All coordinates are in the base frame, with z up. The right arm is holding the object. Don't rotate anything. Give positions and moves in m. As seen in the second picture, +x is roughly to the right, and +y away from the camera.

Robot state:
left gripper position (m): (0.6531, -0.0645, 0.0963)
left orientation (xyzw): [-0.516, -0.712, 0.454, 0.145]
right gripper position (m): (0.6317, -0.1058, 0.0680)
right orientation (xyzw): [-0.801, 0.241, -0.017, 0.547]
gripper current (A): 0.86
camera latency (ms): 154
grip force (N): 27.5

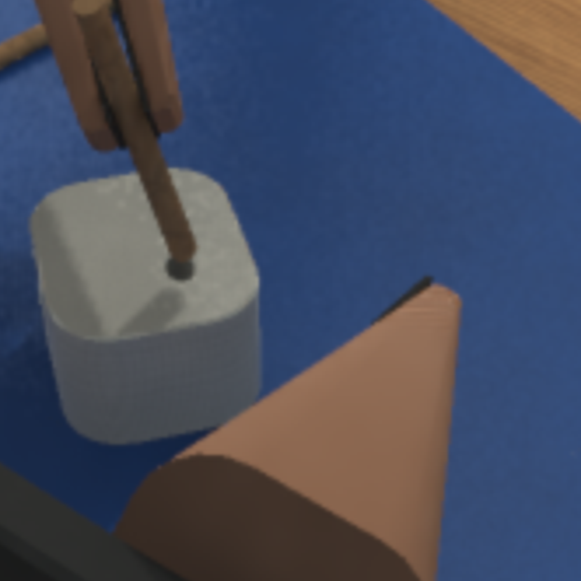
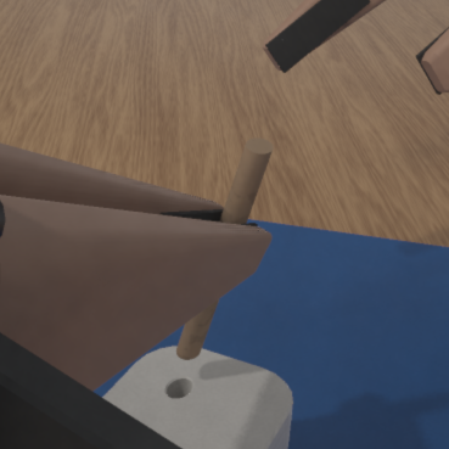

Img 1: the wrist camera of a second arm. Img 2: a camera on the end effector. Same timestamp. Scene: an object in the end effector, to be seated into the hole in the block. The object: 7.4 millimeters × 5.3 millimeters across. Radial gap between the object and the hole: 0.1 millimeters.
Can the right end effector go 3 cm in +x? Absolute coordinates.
(0.6617, -0.1058, 0.0680)
